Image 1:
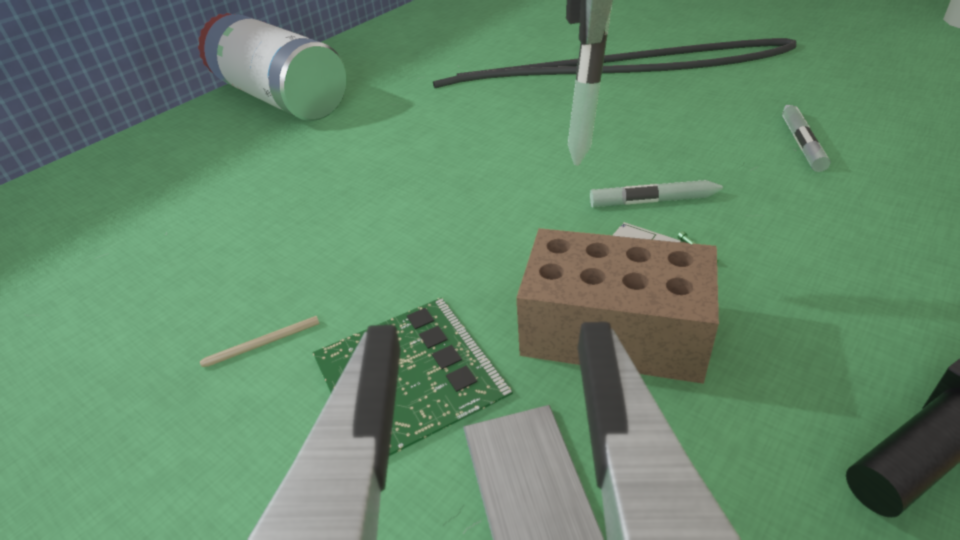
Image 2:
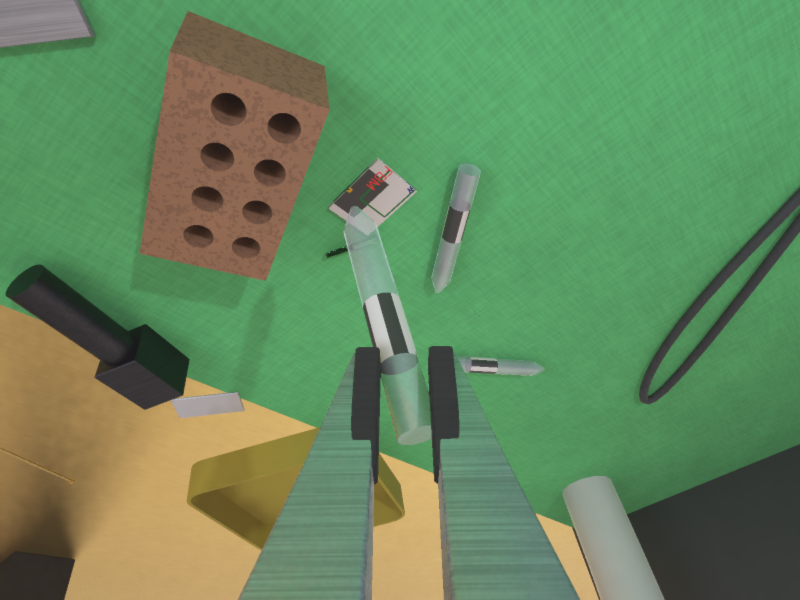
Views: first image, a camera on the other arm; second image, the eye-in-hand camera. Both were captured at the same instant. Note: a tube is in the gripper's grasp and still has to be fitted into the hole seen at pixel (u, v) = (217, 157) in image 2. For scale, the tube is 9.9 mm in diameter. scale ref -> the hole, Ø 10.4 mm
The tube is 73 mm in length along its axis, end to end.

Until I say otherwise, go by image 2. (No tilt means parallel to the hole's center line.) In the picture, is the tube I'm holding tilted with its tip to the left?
Yes

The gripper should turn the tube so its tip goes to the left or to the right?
So the tip goes to the right.

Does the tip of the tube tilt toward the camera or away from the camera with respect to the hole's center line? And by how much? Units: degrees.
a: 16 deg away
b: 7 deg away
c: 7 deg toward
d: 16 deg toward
c

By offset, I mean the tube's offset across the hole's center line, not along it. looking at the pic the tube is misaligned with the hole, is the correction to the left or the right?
to the left

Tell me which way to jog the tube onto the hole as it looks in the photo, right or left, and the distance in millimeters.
Left, 42.1 millimeters
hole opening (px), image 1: (592, 276)
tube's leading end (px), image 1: (576, 164)
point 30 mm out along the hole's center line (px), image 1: (595, 217)
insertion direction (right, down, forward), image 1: [0.07, 0.76, 0.65]
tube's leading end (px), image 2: (354, 209)
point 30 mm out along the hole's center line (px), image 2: (206, 211)
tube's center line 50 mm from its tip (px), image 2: (393, 347)
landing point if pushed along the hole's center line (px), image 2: (347, 161)
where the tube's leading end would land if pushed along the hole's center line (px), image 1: (575, 216)
